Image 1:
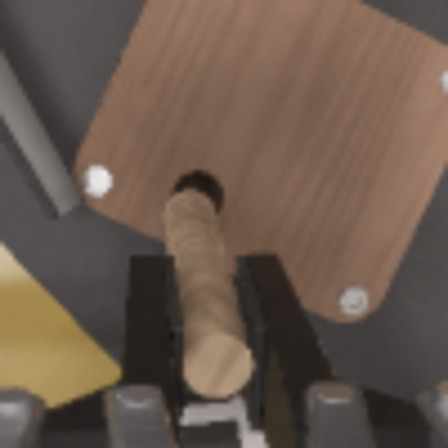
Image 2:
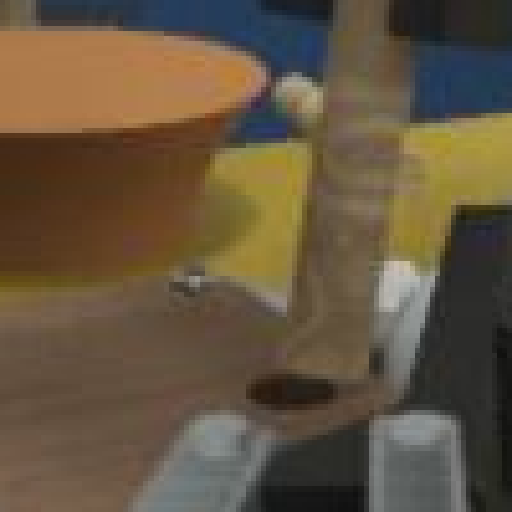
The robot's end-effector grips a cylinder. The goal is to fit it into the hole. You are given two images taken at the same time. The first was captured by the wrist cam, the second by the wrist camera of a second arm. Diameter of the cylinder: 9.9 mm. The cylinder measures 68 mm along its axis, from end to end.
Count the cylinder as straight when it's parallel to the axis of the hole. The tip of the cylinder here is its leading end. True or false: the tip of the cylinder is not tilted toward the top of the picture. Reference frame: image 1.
False

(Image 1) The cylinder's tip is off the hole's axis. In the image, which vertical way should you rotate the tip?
Down

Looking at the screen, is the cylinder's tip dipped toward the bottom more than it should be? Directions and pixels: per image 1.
No

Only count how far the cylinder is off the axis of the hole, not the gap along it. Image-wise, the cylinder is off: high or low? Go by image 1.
Low

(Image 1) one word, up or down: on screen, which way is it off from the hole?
down

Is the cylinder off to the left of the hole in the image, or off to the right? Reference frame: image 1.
It's off to the left.
